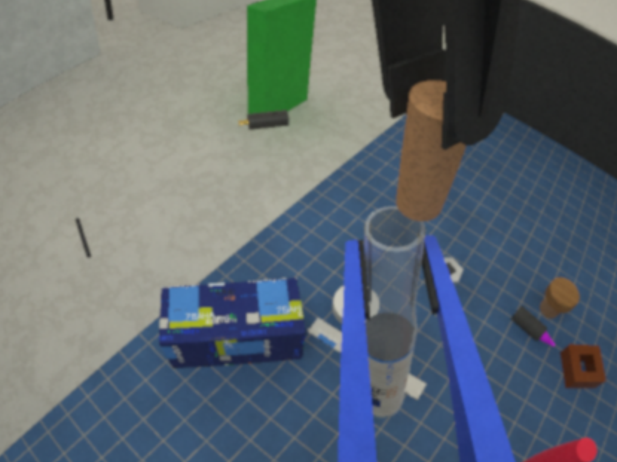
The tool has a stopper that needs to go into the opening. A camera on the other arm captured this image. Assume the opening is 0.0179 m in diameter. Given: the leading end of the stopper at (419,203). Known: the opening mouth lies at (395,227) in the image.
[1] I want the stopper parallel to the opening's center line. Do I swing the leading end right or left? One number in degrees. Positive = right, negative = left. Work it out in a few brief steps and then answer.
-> Leading end at (419,203)
30 mm back along its center line: (436,131)
If it were straight, that would be at (425,126)
The difference has a component of 11.3 px right
At about 3.54 px/mm, that's 11.3 / 3.54 = 3.2 mm
Its tail end leans asin(3.2 / 30) = 6° that way, so its leading end points left
So: 6

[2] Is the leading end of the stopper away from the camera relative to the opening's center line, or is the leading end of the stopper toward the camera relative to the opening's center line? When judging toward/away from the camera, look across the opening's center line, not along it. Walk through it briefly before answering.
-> Leading end at (419,203), opening at (395,227)
Gap along the axis ≈ 8.4 mm
Pushed straight in, it lands at (417,221)
Its miss has a component of 7.6 px away from the camera
Scale that way ≈ 2.14 px/mm
Offset = 7.6 / 2.14 = 3.6 mm
So: away

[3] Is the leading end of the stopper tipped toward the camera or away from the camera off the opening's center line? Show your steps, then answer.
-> Leading end at (419,203)
30 mm back along its center line: (436,131)
If it were straight, that would be at (425,126)
The difference has a component of 4.0 px toward the camera
At about 1.97 px/mm, that's 4.0 / 1.97 = 2.0 mm
Its tail end leans asin(2.0 / 30) = 4° that way, so its leading end points away from the camera
So: away

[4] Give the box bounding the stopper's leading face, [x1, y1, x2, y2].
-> [396, 186, 441, 221]

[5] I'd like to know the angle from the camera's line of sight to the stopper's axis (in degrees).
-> 43

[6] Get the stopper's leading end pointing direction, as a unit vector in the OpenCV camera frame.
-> [-0.02, 0.64, 0.77]

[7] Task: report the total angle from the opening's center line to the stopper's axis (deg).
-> 7
